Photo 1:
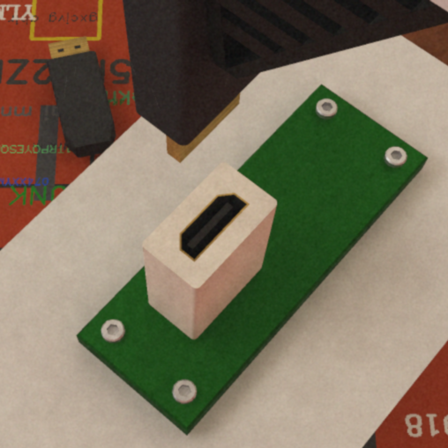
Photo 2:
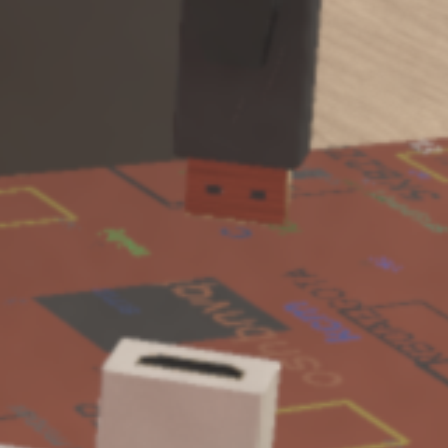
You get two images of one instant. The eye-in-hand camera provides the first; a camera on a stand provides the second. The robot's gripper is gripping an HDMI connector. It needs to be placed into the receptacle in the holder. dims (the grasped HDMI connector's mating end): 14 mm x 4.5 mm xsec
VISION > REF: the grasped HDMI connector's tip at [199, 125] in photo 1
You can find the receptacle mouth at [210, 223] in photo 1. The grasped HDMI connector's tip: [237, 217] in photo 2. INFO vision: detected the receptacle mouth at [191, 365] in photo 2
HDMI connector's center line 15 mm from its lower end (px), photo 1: [199, 64]
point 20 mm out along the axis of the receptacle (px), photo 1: [215, 163]
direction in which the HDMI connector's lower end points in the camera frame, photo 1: [0.01, 0.33, 0.94]
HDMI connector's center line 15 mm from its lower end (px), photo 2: [244, 112]
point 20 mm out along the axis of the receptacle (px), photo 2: [204, 228]
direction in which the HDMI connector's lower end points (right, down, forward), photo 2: [-0.07, 0.95, 0.30]
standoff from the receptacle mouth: 20.3 mm
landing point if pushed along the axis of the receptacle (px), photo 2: [224, 354]
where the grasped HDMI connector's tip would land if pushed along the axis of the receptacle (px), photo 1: [196, 190]

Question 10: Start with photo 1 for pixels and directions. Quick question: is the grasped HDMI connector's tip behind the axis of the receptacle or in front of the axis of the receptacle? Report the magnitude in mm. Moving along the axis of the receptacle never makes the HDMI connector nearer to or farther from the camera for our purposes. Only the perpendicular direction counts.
6.4 mm behind

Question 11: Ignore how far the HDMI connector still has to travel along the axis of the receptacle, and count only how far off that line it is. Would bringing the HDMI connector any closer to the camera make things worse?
No

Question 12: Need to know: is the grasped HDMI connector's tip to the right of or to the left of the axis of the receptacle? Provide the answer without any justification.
left

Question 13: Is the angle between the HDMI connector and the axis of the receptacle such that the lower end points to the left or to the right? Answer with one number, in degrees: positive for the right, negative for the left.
0.8

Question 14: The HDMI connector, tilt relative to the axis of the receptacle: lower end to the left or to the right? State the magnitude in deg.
0.8° right

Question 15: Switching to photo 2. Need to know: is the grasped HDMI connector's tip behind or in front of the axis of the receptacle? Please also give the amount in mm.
5.4 mm behind

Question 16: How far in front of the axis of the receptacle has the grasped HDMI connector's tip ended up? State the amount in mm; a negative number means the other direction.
-5.4
